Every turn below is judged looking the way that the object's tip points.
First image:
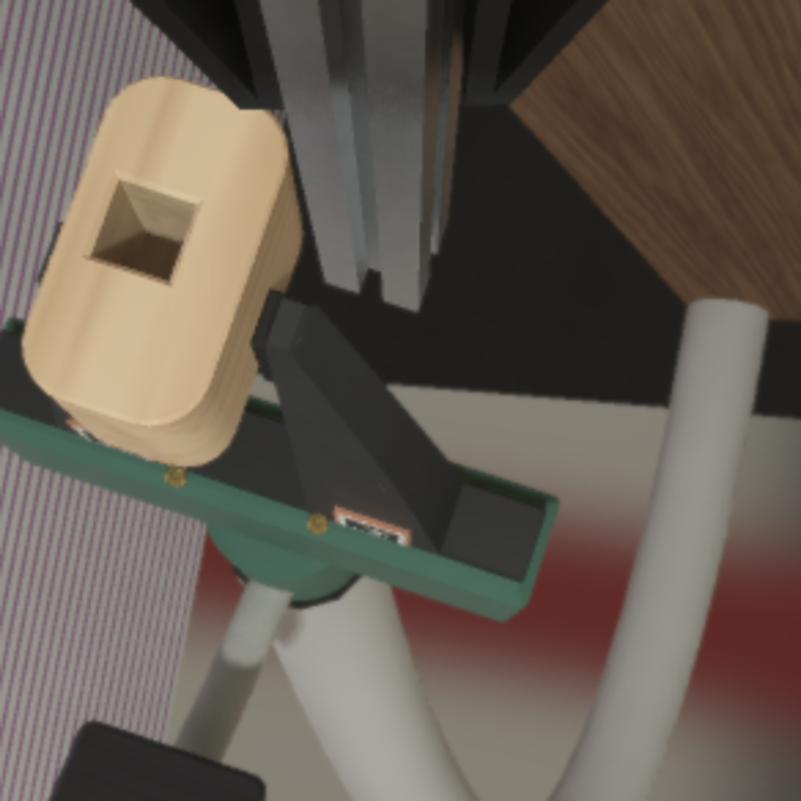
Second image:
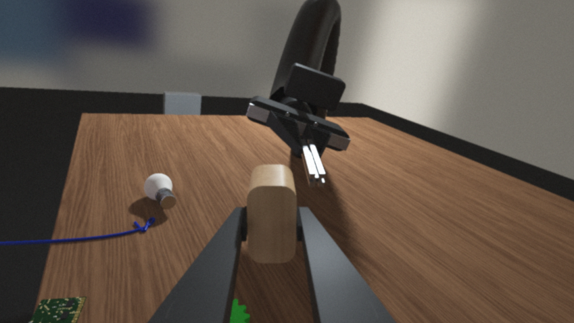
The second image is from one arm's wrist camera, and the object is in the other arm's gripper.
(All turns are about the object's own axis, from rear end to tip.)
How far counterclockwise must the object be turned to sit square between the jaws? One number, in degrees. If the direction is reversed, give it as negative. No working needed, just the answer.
+19

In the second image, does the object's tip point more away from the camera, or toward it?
Toward
